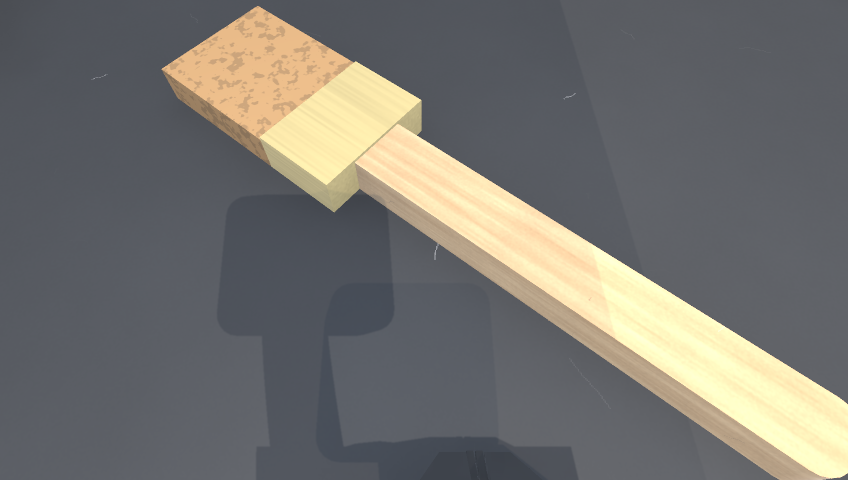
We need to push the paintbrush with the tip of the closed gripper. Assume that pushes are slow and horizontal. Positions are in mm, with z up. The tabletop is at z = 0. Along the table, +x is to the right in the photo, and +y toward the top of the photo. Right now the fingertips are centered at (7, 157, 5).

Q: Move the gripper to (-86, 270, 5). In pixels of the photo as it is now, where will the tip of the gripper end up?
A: (166, 83)

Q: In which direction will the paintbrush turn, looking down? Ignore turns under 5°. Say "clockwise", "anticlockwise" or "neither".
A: neither
